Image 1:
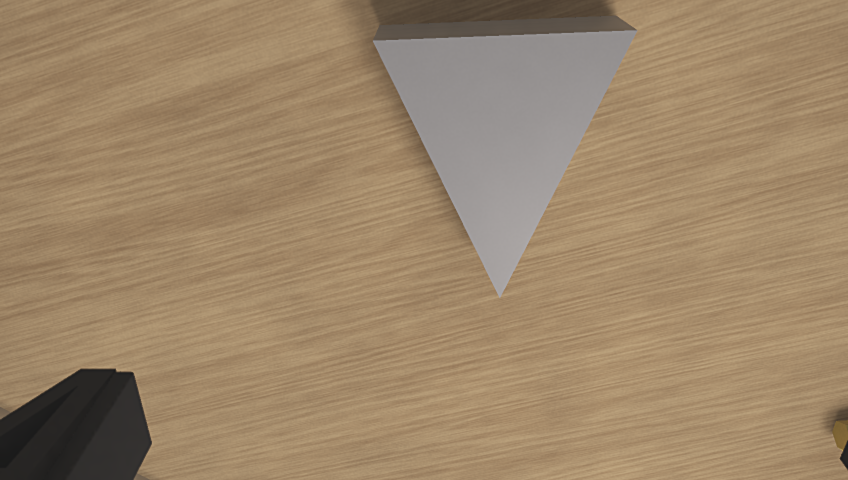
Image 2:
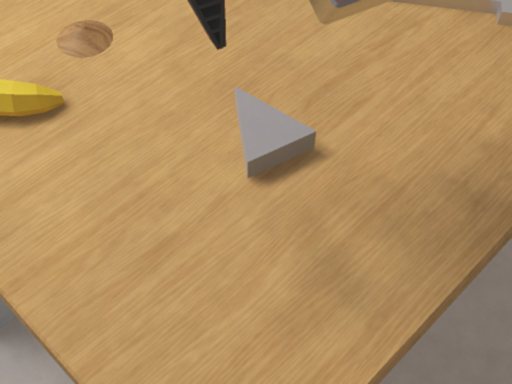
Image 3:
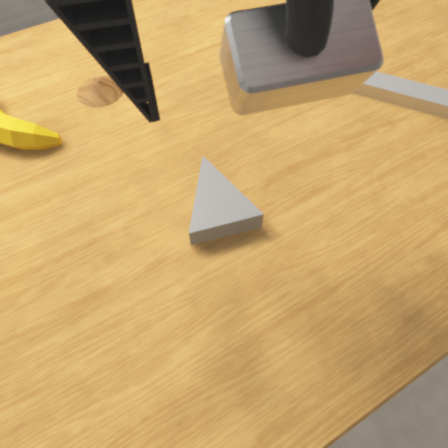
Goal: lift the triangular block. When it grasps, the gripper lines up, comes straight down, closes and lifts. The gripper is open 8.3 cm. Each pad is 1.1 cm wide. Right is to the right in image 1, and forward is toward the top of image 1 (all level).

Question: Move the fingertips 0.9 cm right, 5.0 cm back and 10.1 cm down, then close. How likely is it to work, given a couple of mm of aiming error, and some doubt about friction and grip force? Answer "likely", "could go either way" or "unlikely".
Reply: could go either way

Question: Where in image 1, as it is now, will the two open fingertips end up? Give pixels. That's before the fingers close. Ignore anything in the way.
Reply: (350, 294) and (634, 299)

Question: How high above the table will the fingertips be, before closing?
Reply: 1.1 cm
